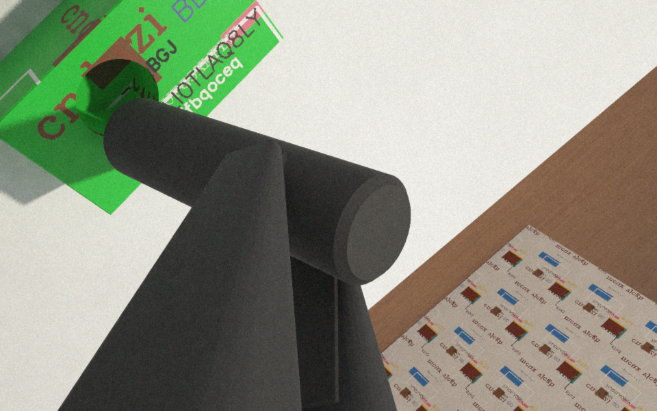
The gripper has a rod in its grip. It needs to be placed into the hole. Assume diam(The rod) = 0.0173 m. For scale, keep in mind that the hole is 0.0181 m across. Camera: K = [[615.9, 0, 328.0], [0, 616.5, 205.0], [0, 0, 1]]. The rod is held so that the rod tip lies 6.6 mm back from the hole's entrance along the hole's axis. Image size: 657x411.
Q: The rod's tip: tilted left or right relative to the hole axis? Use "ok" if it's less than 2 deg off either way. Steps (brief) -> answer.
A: Tip at [138, 136]
50 mm back along its center line: [295, 199]
If it were straight, that would be at [247, 257]
The difference has a component of 58.5 px right
At about 5.69 px/mm, that's 58.5 / 5.69 = 10.3 mm
Its rear end leans asin(10.3 / 50) = 12° that way, so its tip points left
Answer: left
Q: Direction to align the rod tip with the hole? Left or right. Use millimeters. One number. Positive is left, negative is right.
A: 0.7
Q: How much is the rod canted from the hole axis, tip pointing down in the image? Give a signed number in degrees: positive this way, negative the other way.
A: 7
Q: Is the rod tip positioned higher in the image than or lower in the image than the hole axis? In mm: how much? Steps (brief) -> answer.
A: Tip at [138, 136], hole at [118, 99]
Gap along the axis ≈ 6.6 mm
Pushed straight in, it lands at [127, 125]
Its miss has a component of 27.3 px down in the image
Scale that way ≈ 4.21 px/mm
Offset = 27.3 / 4.21 = 6.5 mm
Answer: 6.5 mm lower
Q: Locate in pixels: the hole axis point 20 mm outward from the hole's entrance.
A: [152, 135]
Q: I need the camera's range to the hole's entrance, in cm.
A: 14.4 cm
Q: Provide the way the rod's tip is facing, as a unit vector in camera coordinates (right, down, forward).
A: [-0.72, -0.28, 0.64]
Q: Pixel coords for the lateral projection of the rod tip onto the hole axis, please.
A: [129, 110]
